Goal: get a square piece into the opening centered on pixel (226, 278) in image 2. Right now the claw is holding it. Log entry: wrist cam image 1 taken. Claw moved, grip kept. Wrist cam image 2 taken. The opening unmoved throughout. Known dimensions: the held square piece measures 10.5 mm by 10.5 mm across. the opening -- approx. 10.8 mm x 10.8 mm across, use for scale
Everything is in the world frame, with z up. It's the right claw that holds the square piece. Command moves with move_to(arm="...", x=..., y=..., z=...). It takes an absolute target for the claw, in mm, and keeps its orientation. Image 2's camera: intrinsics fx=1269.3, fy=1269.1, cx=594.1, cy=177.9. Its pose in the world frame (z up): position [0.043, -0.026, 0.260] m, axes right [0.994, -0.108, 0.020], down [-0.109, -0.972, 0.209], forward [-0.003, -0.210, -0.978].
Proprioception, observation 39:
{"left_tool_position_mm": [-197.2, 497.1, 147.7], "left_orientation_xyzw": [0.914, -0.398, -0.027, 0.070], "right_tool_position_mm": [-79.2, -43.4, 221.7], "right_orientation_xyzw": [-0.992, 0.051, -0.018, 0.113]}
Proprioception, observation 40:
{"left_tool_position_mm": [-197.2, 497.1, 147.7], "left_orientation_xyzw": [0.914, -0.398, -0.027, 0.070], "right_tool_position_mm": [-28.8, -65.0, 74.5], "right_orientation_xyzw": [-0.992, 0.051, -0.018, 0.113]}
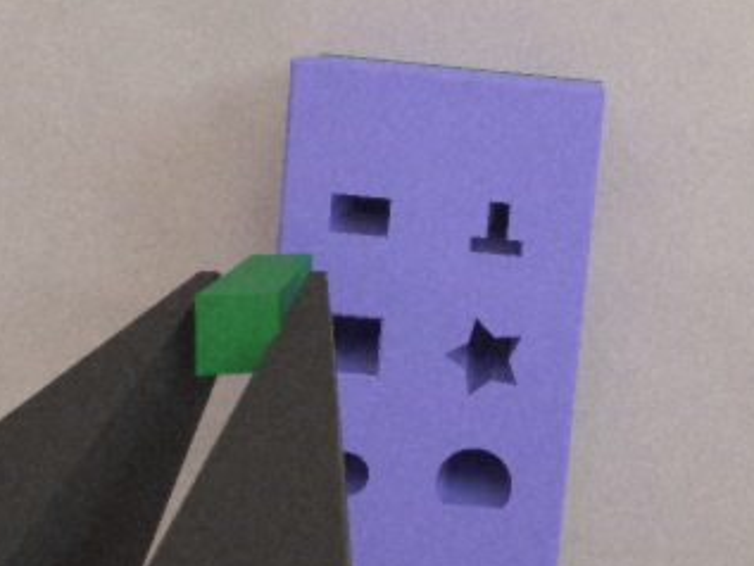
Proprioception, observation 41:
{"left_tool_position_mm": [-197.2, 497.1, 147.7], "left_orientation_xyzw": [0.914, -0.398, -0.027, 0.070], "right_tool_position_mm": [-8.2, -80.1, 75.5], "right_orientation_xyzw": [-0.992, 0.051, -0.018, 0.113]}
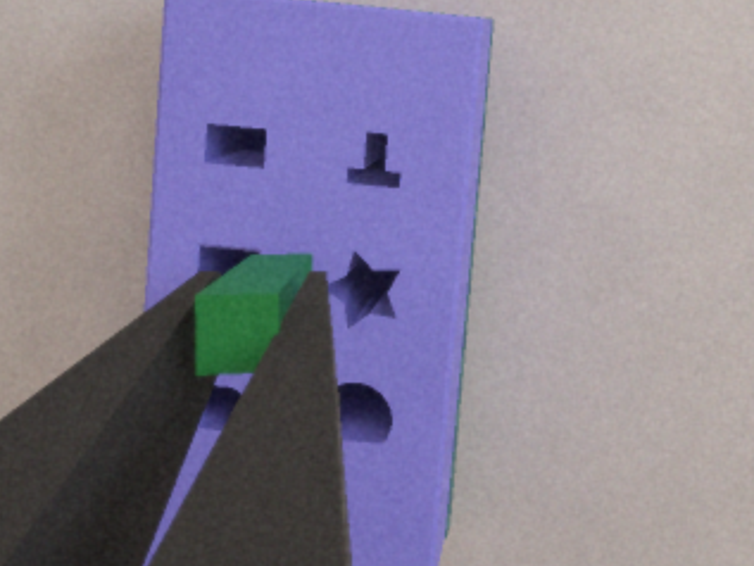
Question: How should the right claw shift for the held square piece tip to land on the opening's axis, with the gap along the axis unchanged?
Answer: move_to(arm="right", x=-20.1, y=-79.2, z=75.7)
